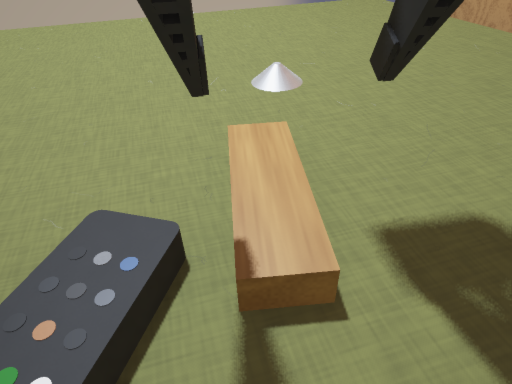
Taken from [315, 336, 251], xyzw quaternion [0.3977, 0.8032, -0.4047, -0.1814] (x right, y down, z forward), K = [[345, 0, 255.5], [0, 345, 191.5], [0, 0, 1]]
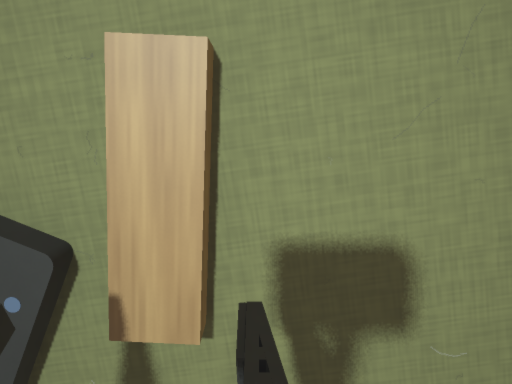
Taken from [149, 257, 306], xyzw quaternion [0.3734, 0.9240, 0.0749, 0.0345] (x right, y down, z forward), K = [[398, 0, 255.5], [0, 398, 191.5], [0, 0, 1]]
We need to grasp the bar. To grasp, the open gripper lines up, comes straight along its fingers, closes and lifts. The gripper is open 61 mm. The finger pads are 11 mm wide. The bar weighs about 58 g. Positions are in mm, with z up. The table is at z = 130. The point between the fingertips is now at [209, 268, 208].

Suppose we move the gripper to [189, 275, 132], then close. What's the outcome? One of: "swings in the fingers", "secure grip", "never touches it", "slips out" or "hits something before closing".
hits something before closing

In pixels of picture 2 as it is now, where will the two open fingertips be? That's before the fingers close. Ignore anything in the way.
[156, 216] and [291, 216]
